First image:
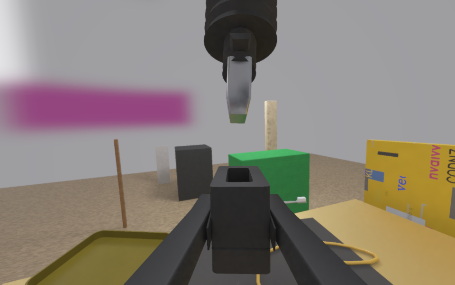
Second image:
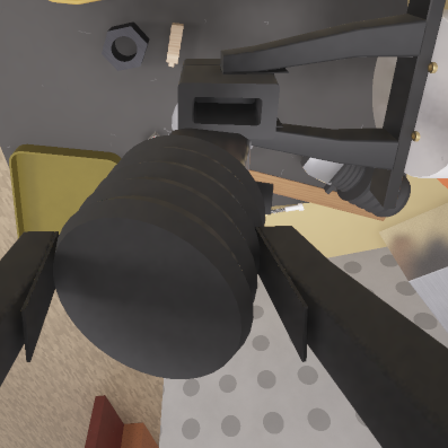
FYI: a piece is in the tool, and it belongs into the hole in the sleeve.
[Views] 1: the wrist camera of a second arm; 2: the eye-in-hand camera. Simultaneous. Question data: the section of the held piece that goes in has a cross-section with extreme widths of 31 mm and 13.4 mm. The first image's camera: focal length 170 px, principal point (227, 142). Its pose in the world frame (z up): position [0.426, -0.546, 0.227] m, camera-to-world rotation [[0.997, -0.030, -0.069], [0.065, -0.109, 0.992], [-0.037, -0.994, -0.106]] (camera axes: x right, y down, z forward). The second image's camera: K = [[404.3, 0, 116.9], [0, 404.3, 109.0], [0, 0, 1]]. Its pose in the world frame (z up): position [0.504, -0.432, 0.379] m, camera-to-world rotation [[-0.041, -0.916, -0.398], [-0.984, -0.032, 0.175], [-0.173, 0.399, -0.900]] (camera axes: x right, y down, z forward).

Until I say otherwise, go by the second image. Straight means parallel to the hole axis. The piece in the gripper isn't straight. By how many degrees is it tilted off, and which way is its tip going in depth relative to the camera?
3.5°, tip away from the camera

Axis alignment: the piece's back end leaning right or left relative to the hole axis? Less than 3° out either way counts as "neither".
Left

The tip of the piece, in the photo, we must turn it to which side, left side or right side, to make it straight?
left

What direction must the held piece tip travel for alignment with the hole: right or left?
Right

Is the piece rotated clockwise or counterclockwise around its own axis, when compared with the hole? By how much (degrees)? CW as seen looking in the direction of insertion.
0.0°
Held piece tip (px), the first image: (237, 119)
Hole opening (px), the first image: (238, 173)
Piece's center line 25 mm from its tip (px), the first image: (238, 80)
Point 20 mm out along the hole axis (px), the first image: (238, 139)
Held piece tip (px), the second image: (212, 141)
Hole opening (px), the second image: (226, 111)
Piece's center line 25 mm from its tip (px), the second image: (199, 169)
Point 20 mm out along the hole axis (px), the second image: (227, 129)
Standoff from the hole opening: 32.2 mm
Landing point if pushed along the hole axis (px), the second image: (212, 110)
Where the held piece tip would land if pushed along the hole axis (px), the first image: (238, 171)

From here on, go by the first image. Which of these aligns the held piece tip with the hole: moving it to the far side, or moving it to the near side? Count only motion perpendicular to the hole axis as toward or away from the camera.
Near side

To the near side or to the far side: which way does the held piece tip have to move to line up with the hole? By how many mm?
6.5 mm to the near side
